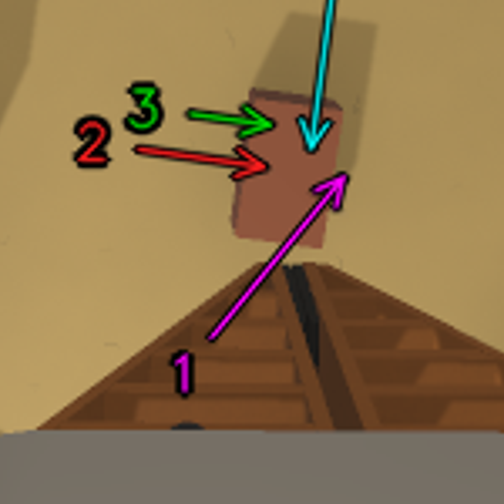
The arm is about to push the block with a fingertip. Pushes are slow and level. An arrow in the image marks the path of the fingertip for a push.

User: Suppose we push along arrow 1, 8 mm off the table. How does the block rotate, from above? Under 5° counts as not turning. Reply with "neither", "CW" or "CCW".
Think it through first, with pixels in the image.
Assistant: The push goes from [211, 337] to [342, 178].
In the image, it goes mostly up.
The center of mass is at [285, 166].
The push's line passes right of the center of mass.
Pushing up, right of the center of mass, turns it counterclockwise.
Answer: CCW
